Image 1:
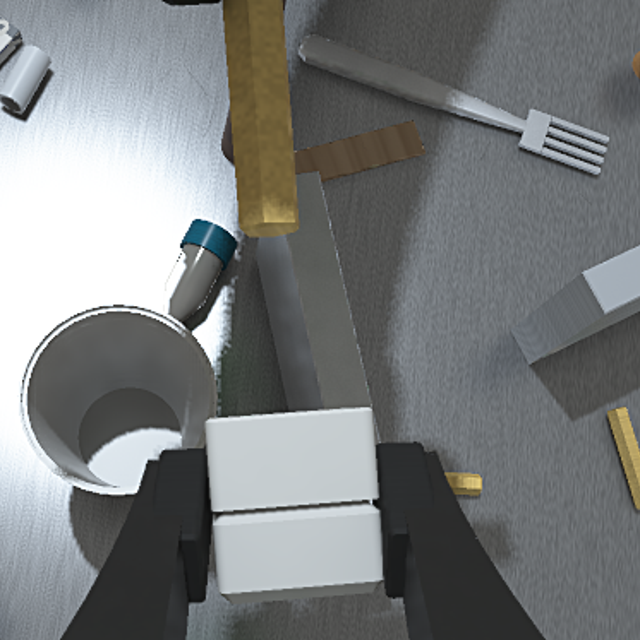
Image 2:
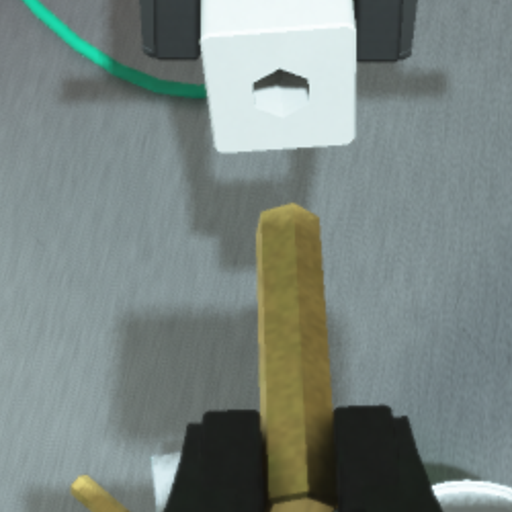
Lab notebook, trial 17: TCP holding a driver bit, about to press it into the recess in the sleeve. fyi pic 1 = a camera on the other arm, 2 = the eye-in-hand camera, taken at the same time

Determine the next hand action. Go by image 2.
Roll the driver bit 12.4° counterclockwise, as seen from its back end. Then guide it straight in.
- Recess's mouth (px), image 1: (283, 413)
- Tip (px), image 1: (270, 232)
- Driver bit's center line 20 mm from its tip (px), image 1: (259, 86)
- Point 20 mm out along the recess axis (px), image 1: (272, 269)
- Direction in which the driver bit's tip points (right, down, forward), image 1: [0.08, 1.00, 0.02]
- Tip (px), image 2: (287, 222)
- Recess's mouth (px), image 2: (281, 93)
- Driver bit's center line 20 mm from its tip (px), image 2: (292, 345)
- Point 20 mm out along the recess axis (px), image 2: (285, 194)
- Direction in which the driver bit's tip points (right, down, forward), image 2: [0.00, -0.82, 0.58]
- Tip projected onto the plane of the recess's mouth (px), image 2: (281, 93)
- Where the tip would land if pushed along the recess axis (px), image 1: (283, 413)
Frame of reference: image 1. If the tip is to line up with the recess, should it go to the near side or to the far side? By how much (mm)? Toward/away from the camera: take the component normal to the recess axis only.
0.0 mm
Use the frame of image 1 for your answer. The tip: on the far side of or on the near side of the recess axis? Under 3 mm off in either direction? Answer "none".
none
